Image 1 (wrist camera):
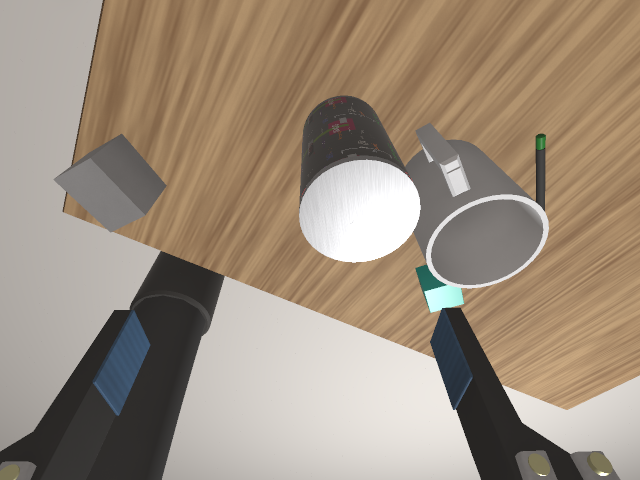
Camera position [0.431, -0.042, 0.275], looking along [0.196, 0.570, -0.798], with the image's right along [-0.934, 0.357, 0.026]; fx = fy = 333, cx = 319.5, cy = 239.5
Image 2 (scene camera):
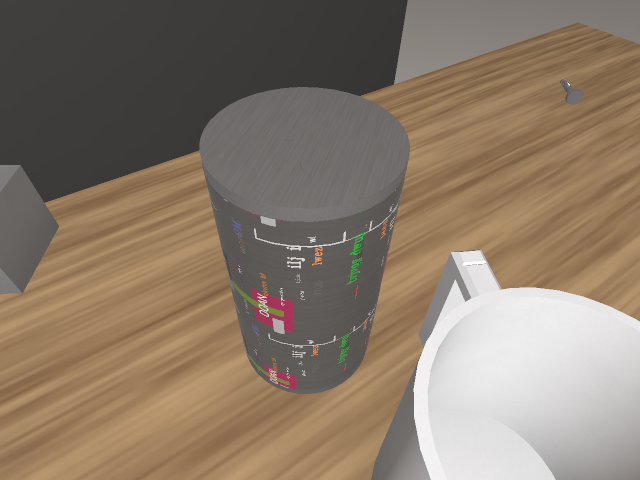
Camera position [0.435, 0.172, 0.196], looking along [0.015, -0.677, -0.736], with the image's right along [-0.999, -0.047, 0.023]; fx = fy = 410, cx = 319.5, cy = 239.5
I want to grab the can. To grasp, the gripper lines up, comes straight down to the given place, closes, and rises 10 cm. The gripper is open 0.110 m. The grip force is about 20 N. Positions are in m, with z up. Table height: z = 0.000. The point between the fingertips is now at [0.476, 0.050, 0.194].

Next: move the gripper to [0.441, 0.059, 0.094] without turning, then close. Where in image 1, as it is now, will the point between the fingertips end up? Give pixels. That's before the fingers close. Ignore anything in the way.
[355, 188]

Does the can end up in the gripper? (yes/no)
yes
